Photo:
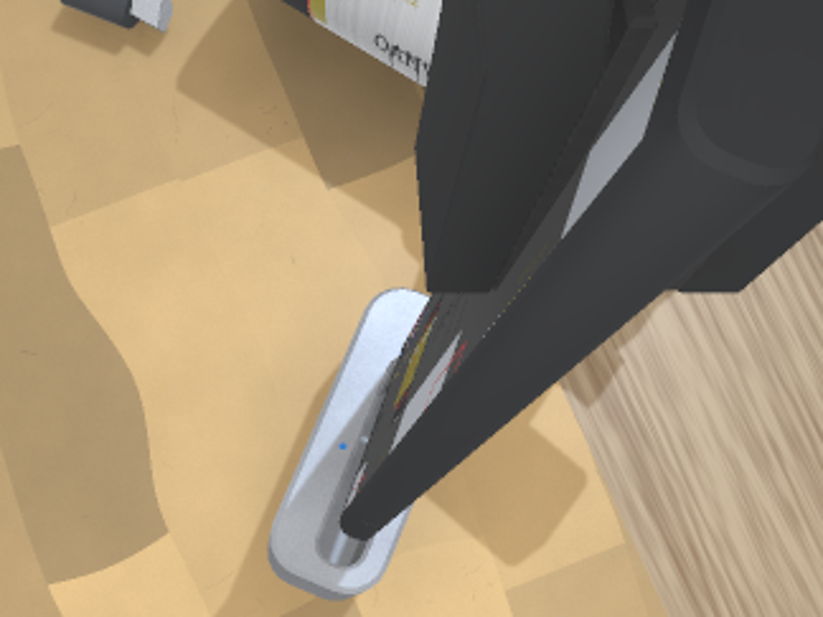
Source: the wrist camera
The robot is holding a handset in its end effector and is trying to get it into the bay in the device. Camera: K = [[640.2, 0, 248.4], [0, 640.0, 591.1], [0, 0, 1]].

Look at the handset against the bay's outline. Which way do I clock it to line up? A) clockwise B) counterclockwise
A

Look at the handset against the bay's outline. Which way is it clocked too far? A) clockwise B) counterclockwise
B

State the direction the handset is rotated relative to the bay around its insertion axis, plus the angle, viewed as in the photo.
counterclockwise, 3°

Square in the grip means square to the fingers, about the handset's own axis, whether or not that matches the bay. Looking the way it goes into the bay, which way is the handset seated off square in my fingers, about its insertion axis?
Clockwise

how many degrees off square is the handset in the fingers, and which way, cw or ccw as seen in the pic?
21° cw

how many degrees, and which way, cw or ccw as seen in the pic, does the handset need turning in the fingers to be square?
21° ccw

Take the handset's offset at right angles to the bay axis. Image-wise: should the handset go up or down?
Down

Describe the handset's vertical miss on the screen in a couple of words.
Too far up

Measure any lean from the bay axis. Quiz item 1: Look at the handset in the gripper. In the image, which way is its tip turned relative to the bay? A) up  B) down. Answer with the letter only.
B

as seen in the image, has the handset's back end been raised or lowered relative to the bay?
it's been raised.

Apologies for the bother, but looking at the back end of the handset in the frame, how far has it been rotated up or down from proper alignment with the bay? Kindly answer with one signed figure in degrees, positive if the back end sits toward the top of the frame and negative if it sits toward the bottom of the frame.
+2°

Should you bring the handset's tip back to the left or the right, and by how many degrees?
The right, 3°

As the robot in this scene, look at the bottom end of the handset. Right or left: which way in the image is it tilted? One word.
left

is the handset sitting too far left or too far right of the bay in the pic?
too far right

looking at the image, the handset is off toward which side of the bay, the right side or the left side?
the right side
